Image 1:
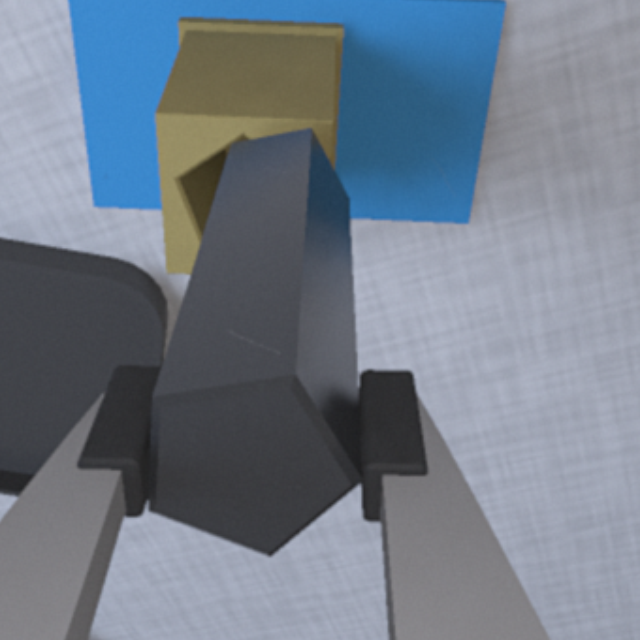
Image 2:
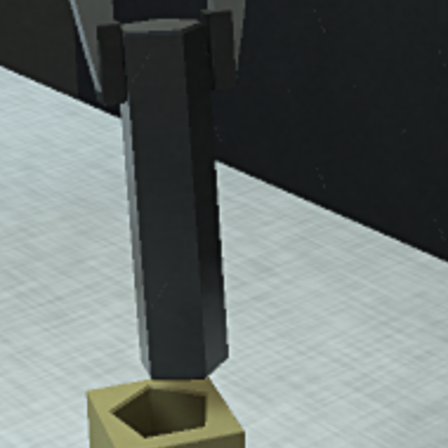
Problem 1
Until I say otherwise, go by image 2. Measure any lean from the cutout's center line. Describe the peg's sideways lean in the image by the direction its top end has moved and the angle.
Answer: Left, 2.1°
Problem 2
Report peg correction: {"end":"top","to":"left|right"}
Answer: {"end":"top","to":"right"}
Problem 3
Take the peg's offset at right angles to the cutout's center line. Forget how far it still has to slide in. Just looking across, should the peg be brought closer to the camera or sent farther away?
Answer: closer
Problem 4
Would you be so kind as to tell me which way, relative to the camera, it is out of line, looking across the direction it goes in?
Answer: Away from the camera
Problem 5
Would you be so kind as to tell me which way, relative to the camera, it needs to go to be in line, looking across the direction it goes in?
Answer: Toward the camera
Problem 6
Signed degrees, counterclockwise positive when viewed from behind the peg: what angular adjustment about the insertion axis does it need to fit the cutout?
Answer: +22.9
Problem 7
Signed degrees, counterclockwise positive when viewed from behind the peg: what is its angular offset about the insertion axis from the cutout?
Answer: -22.9
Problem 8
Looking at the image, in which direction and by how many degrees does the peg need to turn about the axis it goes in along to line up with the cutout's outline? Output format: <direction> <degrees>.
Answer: counterclockwise 22.9
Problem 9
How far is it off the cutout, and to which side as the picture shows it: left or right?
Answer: 6.7 mm to the right
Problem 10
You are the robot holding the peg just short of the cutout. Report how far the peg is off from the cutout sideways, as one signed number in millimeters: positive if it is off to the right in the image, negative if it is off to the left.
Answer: +6.7 mm
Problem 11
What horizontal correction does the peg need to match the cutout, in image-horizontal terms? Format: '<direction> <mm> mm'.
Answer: left 6.7 mm
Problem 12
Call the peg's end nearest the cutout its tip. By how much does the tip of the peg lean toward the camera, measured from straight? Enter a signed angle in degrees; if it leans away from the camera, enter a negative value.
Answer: 8.3°
